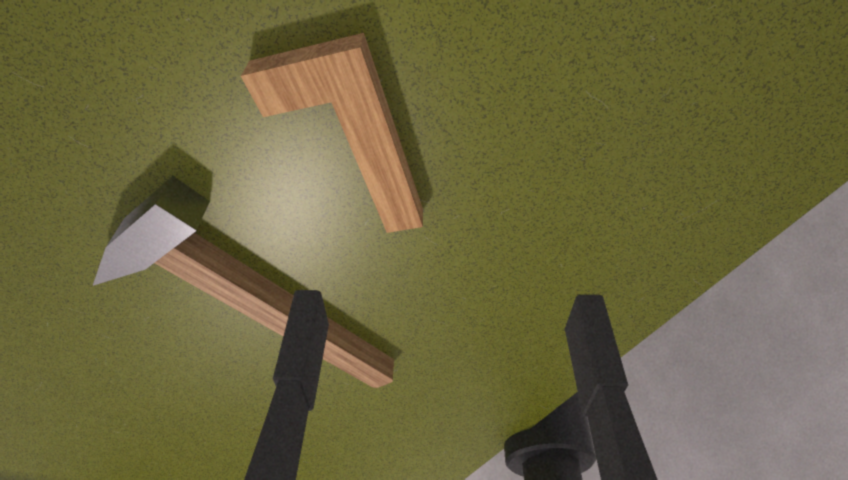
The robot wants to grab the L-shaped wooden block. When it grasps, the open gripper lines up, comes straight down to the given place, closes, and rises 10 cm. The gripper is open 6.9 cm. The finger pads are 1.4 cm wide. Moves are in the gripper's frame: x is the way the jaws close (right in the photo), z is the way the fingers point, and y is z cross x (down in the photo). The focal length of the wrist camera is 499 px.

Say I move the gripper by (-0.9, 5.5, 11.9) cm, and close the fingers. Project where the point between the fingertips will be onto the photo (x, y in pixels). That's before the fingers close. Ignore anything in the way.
(423, 187)

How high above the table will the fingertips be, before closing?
0.6 cm

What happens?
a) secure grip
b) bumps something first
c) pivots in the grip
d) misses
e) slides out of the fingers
a

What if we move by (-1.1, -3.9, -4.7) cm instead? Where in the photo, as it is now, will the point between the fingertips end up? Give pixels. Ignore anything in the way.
(391, 403)

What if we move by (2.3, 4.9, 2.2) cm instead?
(501, 341)

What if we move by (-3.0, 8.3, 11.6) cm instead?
(386, 229)

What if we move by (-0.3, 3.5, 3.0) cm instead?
(434, 299)
